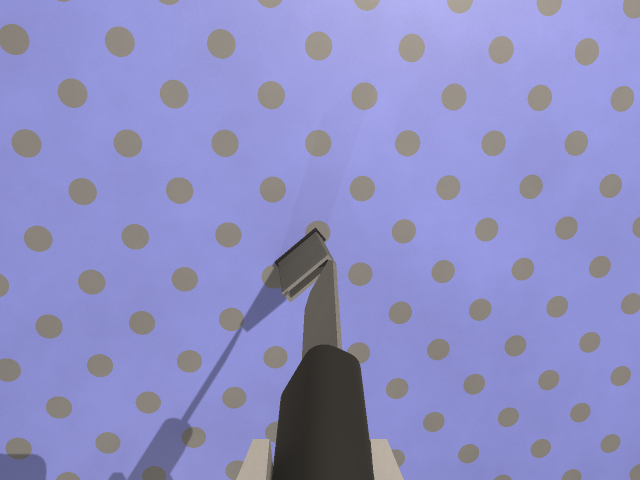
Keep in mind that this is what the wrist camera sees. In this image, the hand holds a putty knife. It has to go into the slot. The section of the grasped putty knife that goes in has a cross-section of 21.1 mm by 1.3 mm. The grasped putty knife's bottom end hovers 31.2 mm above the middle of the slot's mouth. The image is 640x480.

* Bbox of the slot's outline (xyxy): [286, 259, 331, 298]
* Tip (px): [320, 276]
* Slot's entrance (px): [309, 278]
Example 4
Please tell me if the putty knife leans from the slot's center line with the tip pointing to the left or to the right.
Right
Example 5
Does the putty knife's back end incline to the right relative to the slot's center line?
No
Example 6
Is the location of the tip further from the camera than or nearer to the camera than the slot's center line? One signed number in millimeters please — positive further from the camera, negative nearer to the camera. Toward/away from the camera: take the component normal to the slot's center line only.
-9.9
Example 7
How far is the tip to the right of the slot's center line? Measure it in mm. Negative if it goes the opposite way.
4.4
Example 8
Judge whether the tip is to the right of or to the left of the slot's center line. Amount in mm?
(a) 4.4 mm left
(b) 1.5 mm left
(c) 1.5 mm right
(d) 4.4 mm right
d
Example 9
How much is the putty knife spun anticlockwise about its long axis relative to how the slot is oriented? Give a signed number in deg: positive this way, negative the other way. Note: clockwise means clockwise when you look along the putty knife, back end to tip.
24
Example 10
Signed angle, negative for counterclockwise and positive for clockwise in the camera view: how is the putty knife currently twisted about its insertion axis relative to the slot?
-24°
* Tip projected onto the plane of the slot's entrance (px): [311, 254]
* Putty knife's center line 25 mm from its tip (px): [320, 310]
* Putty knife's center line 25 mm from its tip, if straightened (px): [329, 299]
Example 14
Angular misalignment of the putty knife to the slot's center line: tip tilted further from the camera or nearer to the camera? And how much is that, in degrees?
Nearer, 6°
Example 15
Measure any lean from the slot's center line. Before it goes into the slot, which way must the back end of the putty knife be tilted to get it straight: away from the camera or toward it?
The back end must be tilted 6° toward the camera.
